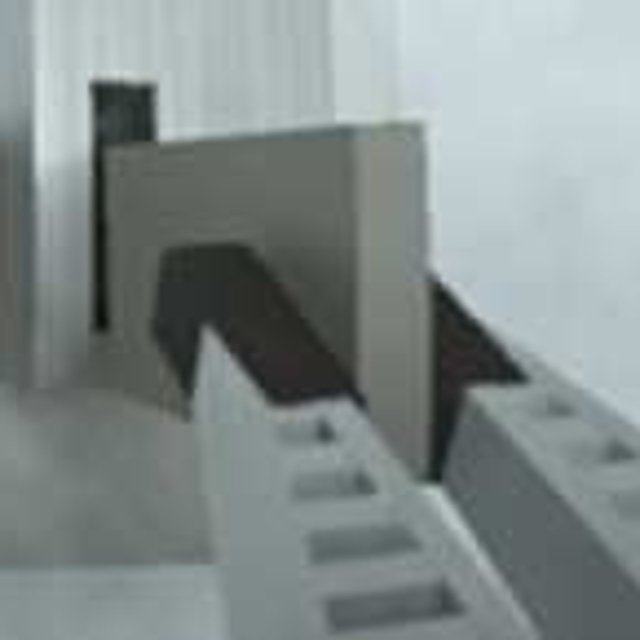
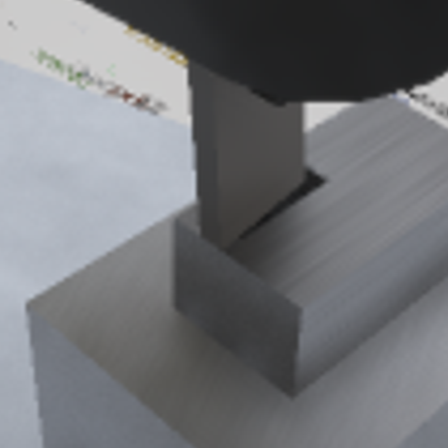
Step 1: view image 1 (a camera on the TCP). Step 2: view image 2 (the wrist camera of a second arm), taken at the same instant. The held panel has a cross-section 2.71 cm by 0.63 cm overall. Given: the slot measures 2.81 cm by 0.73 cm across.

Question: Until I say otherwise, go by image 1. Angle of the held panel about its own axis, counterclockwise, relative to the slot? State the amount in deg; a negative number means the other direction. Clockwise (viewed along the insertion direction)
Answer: +3
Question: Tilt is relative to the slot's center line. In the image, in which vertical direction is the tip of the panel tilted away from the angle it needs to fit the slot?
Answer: Up
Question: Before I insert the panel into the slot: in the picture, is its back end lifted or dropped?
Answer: Dropped
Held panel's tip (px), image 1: [134, 268]
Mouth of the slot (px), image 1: [126, 207]
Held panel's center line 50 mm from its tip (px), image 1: [329, 297]
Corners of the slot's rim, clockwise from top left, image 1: [93, 84], [153, 86], [157, 332], [95, 332]
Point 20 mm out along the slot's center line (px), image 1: [187, 188]
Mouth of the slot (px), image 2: [273, 199]
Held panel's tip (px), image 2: [253, 209]
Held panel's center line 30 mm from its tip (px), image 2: [250, 103]
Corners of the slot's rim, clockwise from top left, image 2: [216, 220], [304, 164], [328, 179], [240, 237]
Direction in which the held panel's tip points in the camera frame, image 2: [0.06, 0.73, 0.68]
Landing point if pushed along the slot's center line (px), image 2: [253, 214]
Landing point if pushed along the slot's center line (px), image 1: [130, 268]
